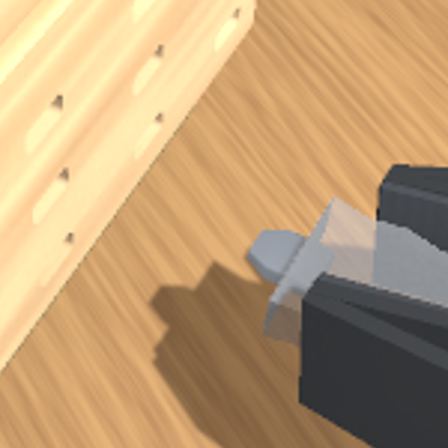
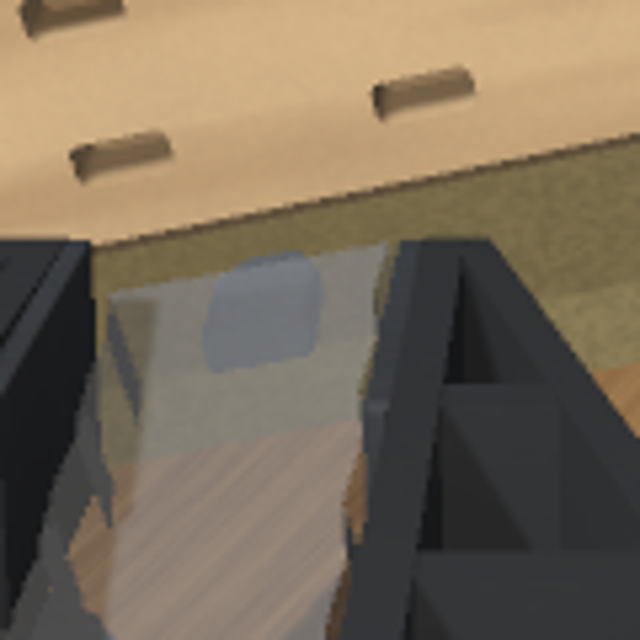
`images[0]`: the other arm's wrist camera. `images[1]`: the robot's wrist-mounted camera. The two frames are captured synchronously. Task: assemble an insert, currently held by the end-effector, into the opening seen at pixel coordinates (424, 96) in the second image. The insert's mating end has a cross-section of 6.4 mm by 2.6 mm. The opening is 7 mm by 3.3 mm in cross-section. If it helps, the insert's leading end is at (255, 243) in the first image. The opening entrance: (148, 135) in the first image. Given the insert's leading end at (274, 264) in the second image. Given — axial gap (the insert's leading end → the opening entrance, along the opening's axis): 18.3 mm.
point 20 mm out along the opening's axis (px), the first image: (299, 198)
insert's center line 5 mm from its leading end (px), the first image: (294, 262)
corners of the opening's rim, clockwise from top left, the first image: (162, 108), (162, 126), (134, 164), (134, 145)
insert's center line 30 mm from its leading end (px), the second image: (202, 601)
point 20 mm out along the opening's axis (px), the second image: (403, 246)
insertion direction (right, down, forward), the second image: [0.00, -0.37, 0.93]
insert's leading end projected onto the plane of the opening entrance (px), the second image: (307, 125)
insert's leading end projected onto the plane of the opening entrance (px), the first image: (114, 183)

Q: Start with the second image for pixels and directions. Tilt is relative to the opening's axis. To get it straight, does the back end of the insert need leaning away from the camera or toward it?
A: Toward the camera

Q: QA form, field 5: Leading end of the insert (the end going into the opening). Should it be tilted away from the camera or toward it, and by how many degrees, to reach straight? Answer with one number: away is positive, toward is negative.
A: 2.5°

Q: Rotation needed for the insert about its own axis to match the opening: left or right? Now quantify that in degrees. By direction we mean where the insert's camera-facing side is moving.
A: left, 1.0 deg

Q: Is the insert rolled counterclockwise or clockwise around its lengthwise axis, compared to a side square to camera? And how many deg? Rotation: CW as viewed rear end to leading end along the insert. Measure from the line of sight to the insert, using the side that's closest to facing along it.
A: counterclockwise, 25.3 deg

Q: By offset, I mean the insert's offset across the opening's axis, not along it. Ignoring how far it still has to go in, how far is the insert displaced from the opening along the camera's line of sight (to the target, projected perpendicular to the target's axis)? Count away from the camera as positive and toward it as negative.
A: +3.7 mm

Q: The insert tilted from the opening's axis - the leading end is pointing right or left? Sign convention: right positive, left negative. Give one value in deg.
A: -0.5
